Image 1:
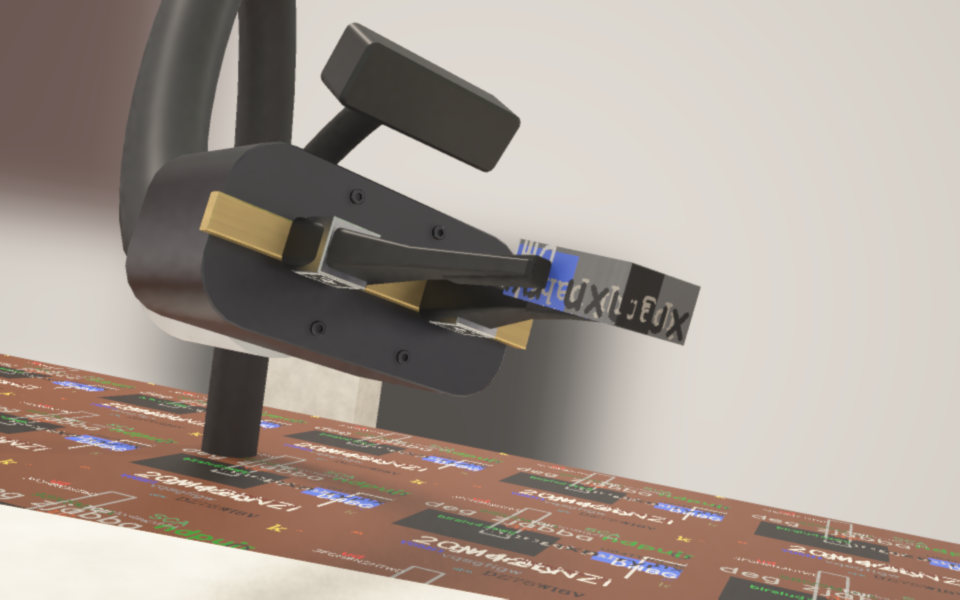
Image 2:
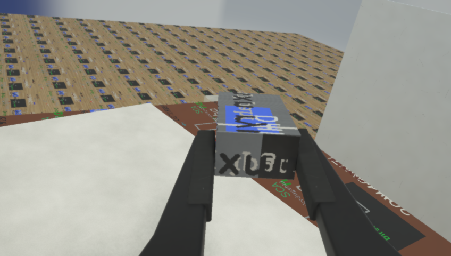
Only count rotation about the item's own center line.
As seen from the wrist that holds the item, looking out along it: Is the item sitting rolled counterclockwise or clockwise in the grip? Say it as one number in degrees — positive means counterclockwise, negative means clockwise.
-5
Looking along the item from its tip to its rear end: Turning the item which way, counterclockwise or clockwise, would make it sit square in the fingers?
Clockwise
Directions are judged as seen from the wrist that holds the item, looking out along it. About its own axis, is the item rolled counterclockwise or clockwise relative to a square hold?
Clockwise
